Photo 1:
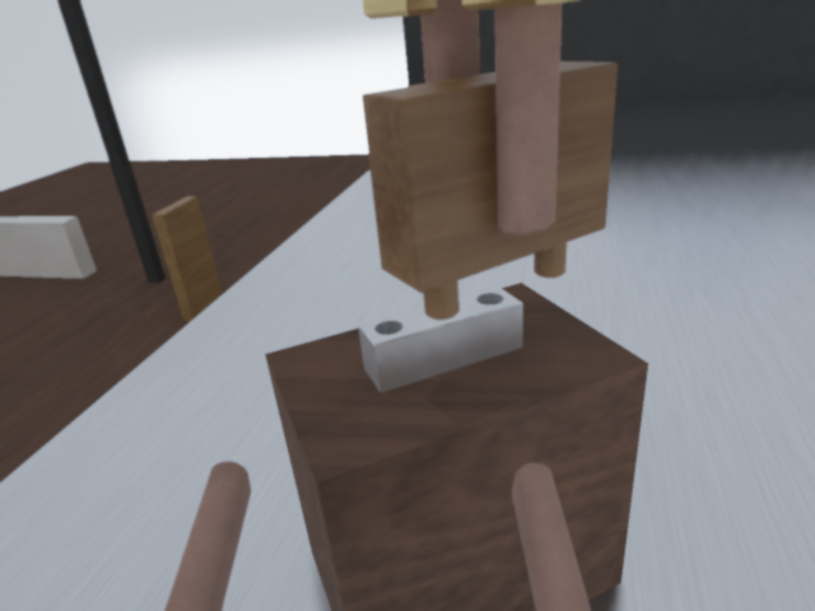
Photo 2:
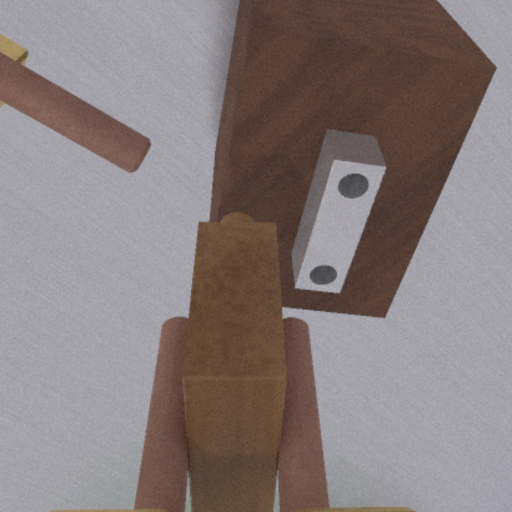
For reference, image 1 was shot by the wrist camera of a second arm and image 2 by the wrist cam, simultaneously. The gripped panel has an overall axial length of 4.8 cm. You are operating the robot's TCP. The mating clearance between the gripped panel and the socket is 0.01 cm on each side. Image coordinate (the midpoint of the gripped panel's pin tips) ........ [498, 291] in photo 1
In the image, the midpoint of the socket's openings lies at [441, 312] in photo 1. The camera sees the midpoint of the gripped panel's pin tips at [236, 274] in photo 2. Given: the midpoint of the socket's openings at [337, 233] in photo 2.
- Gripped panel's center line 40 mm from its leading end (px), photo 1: [496, 118]
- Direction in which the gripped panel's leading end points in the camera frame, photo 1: [0.08, 0.89, 0.45]
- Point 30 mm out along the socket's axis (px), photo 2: [355, 318]
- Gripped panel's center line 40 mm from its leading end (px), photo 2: [233, 427]
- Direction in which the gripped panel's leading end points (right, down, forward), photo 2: [-0.03, -0.56, 0.83]
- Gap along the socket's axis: 17 mm
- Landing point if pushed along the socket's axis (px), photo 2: [237, 229]
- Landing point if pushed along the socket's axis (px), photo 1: [499, 353]
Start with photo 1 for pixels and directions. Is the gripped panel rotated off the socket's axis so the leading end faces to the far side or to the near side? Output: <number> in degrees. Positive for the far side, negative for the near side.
0.0
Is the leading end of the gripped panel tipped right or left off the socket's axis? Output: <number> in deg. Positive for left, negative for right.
0.0
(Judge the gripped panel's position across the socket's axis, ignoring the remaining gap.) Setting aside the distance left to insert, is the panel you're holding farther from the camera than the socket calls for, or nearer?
Nearer
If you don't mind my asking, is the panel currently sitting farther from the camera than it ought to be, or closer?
closer
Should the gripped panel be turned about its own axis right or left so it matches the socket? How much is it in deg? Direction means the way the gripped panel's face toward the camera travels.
Left, 8.2°
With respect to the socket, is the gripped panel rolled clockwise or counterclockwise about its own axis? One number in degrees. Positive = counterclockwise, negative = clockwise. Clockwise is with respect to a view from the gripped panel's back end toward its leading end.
8.2
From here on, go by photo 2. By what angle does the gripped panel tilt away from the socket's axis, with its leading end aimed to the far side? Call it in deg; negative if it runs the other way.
0.0
